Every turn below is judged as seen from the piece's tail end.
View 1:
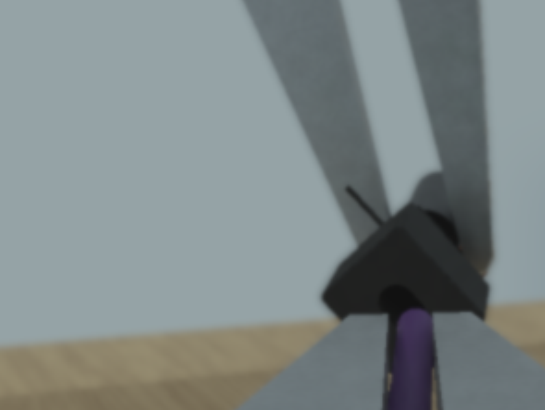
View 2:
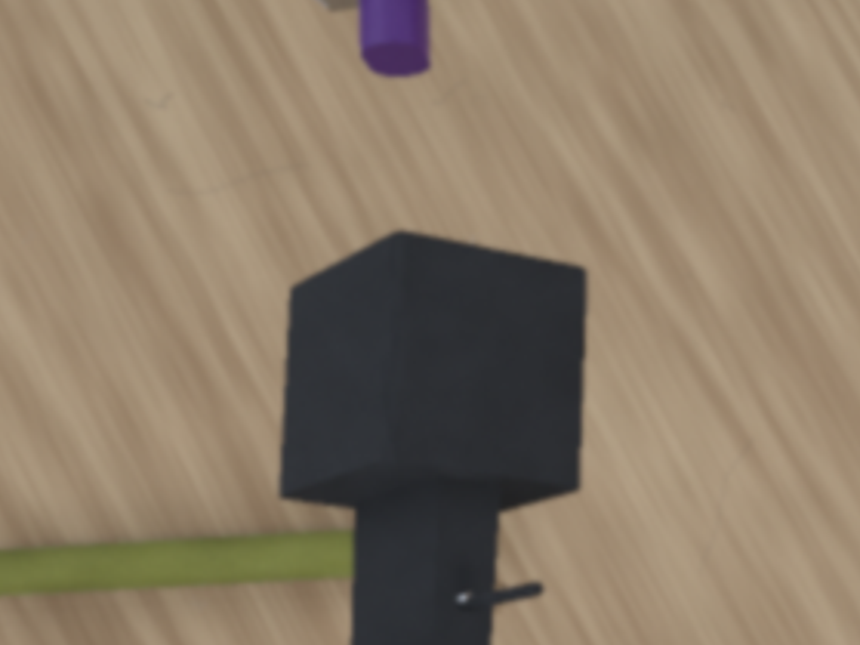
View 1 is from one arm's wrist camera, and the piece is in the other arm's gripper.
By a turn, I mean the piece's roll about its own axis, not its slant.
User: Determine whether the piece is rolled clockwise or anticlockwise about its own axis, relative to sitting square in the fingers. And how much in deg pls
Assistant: clockwise, 28 degrees
